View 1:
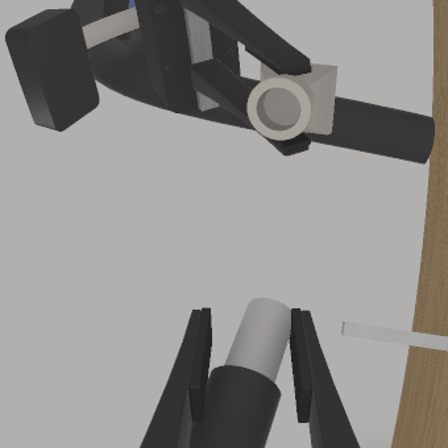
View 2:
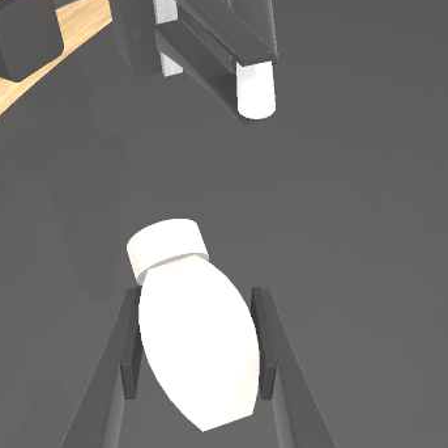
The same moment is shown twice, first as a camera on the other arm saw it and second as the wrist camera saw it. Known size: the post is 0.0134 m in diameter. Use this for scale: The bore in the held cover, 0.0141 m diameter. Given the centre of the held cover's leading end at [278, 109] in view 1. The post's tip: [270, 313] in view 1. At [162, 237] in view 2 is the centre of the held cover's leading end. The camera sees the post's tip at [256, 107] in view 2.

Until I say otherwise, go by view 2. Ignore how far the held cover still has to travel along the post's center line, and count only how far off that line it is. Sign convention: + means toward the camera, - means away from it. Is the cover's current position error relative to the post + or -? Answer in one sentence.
The error is +.
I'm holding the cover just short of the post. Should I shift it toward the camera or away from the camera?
I should shift it away from the camera.
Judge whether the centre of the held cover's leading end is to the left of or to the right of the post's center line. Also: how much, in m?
Left, 0.0292 m
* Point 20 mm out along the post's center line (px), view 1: [289, 260]
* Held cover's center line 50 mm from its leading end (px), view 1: [306, 90]
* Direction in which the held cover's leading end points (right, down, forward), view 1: [-0.28, 0.56, -0.78]
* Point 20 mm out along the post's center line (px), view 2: [259, 154]
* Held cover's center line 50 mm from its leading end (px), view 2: [222, 413]
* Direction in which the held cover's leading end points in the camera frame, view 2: [-0.33, -0.91, 0.25]
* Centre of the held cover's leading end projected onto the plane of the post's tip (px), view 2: [170, 83]
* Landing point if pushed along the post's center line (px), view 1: [215, 227]
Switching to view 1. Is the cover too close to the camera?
Yes.
